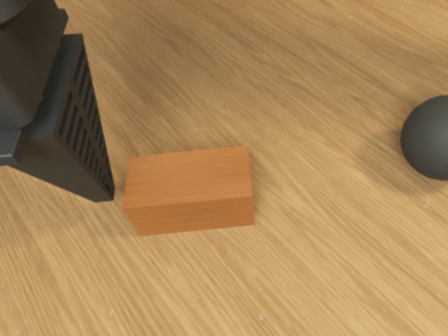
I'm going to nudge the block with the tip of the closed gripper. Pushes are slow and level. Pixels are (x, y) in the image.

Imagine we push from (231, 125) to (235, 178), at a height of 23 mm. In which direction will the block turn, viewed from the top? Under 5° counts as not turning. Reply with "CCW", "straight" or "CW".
CW

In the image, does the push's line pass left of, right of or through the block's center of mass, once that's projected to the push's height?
Right of it

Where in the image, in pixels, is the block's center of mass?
(193, 191)

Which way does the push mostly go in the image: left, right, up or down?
down
